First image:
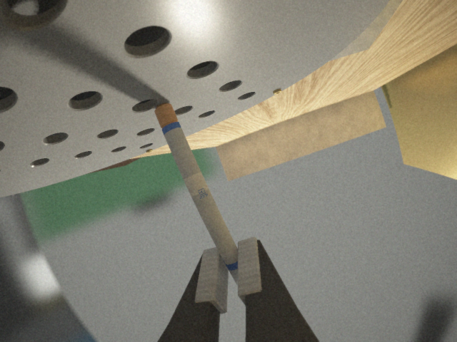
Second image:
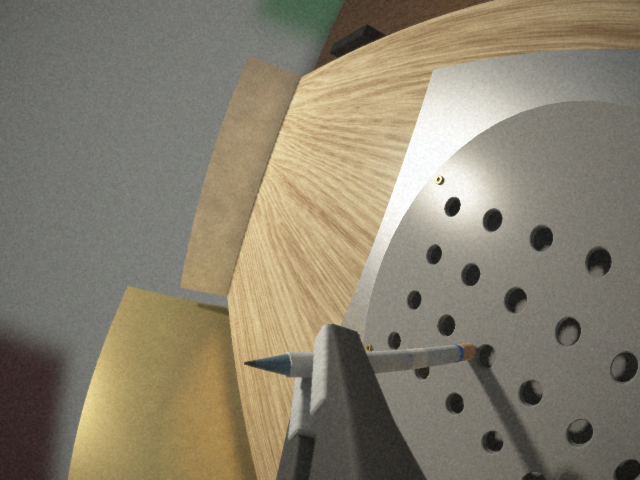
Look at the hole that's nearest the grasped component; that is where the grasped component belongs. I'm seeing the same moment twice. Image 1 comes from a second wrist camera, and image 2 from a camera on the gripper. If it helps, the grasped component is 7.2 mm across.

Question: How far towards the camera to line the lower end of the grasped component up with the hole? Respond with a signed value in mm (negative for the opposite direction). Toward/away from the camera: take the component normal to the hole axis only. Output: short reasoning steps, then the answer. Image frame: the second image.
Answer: The second image: leading end at (469, 351), hole at (485, 357)
The first image: leading end at (162, 106), hole at (144, 106)
Let g be the gap along the axis, d the offset away from the second image's camera, and s the offset downward in the second image
s ≈ -3.1 mm
In the second image it looks 6.4 mm out along the axis: 0.5 g + 0.87 d + 0.02 s = 6.4
In the first image it looks 2.0 mm out along the axis: 0.93 g + 0.08 d - 0.36 s = 2.0
Solving: g = 0.3 mm, d = 7.2 mm
Final answer: +7.2
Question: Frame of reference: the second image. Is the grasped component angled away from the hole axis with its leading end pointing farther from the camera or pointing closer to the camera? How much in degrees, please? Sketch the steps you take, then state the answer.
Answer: If it were straight, the grasped component would be seen about 33° from end-on
It's seen about 36° from end-on
Its back end leans 36 - 33 = 3° farther from the camera, so its leading end points closer to the camera
Final answer: Closer, 3°
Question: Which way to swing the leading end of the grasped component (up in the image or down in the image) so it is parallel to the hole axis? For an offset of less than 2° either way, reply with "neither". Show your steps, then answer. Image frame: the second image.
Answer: Leading end at (469, 351)
50 mm back along its center line: (374, 362)
If it were straight, that would be at (380, 354)
The difference has a component of 7.3 px down in the image
At about 3.15 px/mm, that's 7.3 / 3.15 = 2.3 mm
Its back end leans asin(2.3 / 50) = 3° that way, so its leading end points up in the image
Final answer: Down
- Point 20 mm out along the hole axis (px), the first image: (161, 157)
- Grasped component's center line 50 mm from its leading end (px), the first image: (215, 224)
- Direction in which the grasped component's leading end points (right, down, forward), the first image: [-0.41, -0.91, -0.04]
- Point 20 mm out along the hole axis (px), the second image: (457, 360)
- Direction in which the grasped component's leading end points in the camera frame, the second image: [0.91, 0.16, 0.39]
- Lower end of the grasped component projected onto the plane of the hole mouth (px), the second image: (470, 351)
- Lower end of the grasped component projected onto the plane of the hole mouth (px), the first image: (161, 105)
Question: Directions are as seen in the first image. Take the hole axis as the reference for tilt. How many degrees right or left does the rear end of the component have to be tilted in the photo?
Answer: 4° left.
